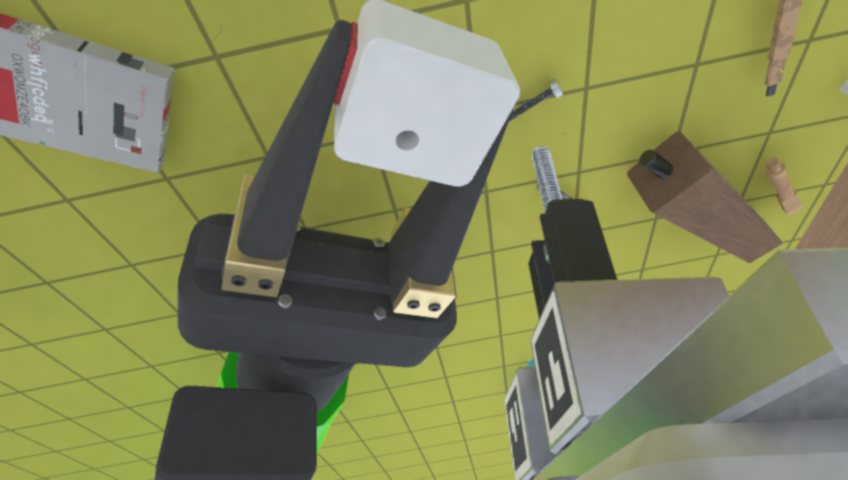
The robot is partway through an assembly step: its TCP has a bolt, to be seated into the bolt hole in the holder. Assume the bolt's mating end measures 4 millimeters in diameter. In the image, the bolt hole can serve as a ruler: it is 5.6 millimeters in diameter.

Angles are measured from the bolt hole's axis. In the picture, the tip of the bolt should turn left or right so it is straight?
left
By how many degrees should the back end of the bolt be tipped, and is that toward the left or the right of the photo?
7°, toward the right.
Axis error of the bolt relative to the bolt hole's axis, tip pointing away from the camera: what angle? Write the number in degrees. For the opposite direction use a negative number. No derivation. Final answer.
-6
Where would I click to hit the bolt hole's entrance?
(407, 140)
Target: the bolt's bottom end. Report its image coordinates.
(540, 152)
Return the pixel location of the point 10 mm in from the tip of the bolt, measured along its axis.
(548, 186)
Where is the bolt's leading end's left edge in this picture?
(531, 154)
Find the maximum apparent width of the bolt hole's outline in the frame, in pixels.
24
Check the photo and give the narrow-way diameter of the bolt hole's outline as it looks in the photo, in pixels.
20
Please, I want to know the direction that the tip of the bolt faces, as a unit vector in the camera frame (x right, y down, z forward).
[-0.04, -0.82, 0.58]
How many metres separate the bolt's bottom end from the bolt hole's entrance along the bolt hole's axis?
0.0093 m
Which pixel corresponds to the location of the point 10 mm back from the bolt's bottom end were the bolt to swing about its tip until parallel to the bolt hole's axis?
(553, 181)
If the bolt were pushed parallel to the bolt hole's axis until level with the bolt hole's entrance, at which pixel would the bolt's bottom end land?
(529, 128)
